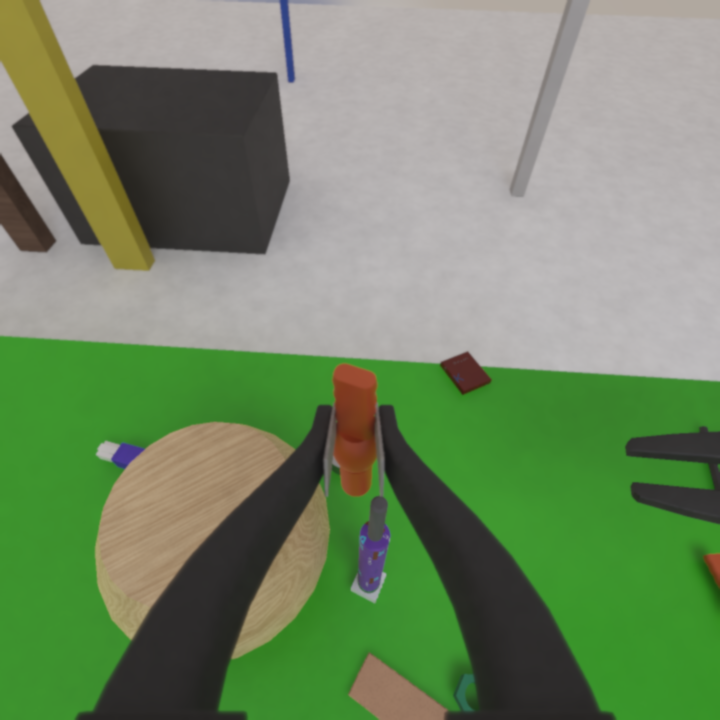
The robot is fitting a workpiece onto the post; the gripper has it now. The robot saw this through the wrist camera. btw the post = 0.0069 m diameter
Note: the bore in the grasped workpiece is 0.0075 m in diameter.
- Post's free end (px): (379, 503)
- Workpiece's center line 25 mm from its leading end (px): (355, 453)
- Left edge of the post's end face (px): (373, 502)
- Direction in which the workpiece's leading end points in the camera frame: [0.00, 0.63, 0.78]
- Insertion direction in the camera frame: [-0.01, 0.63, 0.78]
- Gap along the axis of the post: 0.2 mm
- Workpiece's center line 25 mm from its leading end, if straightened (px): (356, 453)
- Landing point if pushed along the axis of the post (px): (356, 482)
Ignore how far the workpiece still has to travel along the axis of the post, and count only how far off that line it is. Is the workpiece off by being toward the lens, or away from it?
Away from the lens, 7.6 mm.
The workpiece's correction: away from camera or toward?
Toward the camera.
